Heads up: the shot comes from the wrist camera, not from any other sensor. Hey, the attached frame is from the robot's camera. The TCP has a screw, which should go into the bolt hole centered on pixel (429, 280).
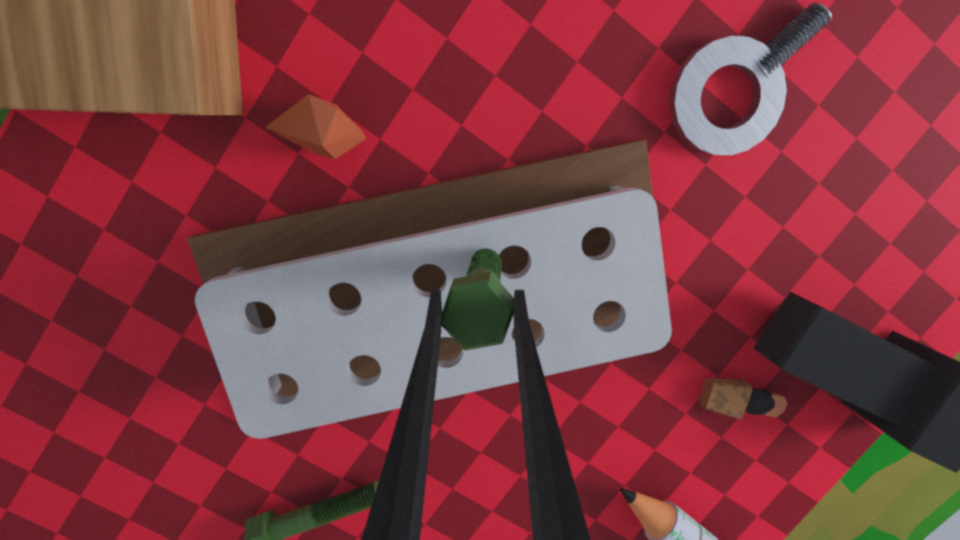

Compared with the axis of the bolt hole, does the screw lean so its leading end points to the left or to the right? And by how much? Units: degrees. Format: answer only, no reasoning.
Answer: 7° right
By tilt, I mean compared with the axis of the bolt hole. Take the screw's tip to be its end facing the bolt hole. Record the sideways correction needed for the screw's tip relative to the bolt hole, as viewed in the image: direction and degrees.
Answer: Left, 7°
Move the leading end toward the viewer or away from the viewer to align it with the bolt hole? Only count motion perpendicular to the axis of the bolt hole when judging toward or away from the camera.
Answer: Away
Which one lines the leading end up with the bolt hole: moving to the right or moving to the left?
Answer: Left
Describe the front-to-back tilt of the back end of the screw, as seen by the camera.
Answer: Leaning toward the camera
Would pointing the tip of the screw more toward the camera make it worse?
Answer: No
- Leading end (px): (486, 262)
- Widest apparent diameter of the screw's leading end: 30 px
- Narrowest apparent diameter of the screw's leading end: 29 px
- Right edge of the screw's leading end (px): (500, 260)
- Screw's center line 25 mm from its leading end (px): (482, 282)
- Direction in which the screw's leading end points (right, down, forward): [0.05, -0.23, 0.97]
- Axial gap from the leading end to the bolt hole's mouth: 1 mm
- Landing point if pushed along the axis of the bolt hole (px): (485, 261)
